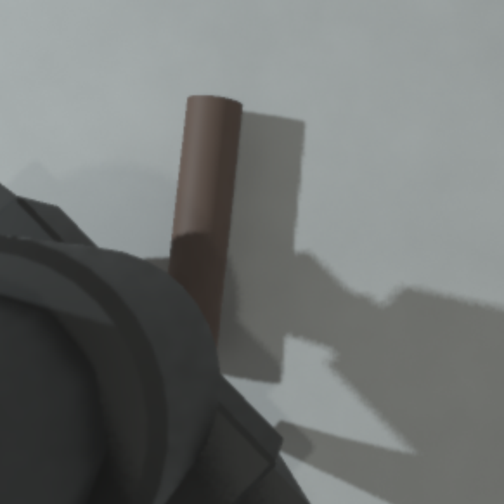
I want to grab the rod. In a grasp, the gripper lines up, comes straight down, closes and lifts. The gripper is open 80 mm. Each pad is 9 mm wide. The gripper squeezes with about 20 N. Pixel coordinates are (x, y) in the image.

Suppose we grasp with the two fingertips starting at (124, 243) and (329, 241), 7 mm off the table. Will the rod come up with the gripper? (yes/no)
yes
